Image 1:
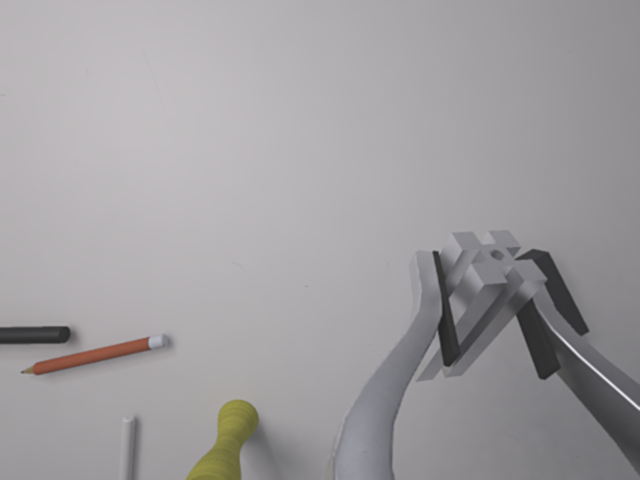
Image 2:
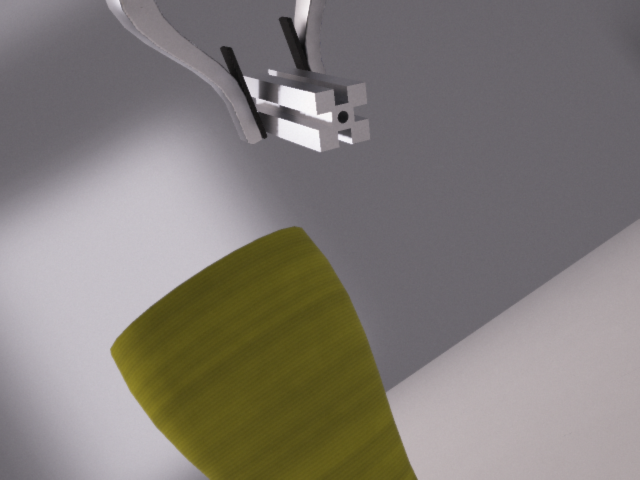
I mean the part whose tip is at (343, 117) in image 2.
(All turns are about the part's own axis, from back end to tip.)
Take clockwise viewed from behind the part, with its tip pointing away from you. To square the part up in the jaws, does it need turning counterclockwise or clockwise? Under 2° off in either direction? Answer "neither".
clockwise

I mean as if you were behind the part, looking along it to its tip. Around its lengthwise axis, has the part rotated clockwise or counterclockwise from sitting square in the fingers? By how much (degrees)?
counterclockwise, 15°

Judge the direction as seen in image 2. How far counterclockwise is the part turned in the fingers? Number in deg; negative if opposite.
-15
